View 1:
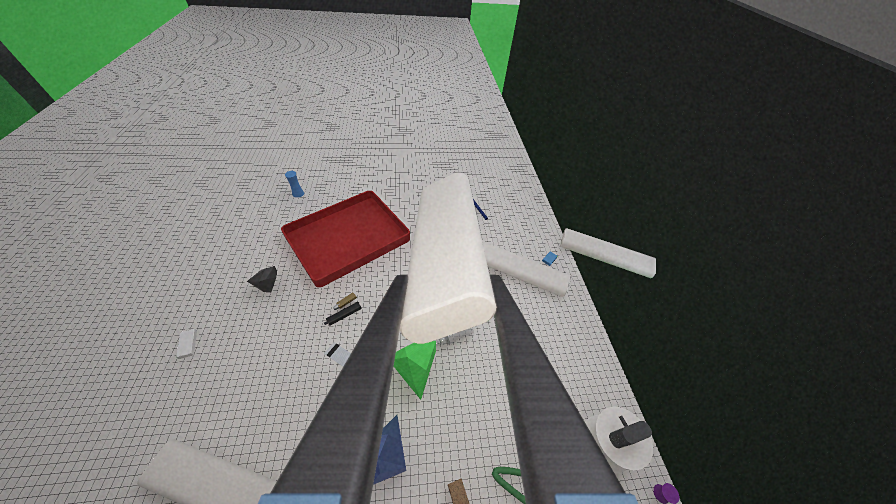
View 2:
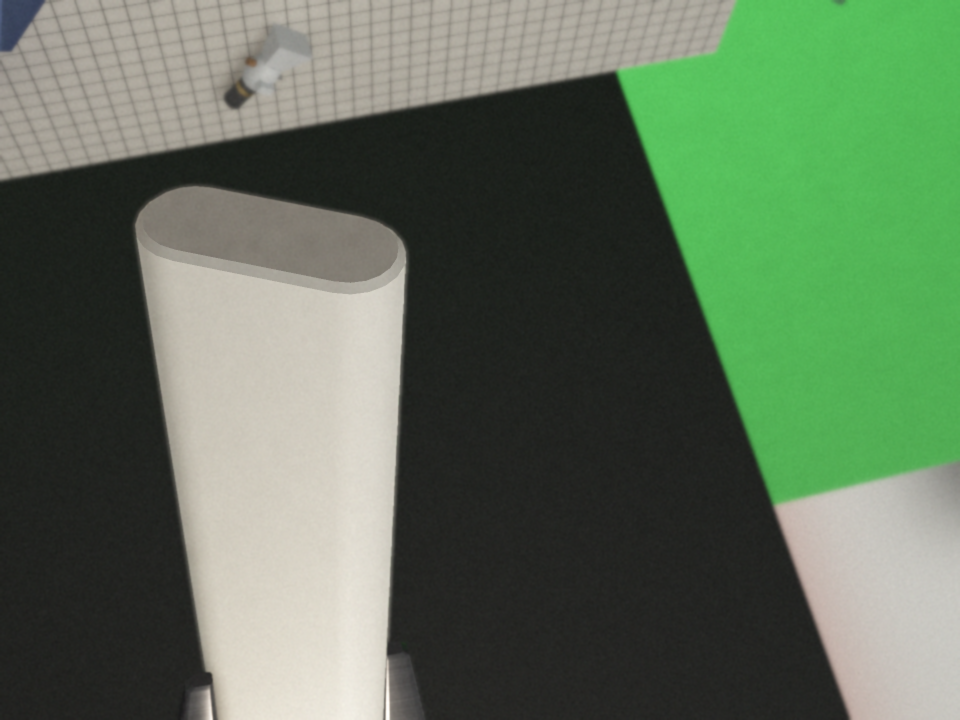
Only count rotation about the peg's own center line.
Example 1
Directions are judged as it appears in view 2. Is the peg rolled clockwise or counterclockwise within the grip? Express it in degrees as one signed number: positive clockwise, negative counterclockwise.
25
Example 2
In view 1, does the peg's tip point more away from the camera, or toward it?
away
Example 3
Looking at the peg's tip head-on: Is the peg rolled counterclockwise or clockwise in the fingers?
clockwise
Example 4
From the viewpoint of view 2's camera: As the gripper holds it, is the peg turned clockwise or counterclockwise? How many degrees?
25° clockwise
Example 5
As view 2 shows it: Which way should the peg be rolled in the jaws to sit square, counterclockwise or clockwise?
counterclockwise
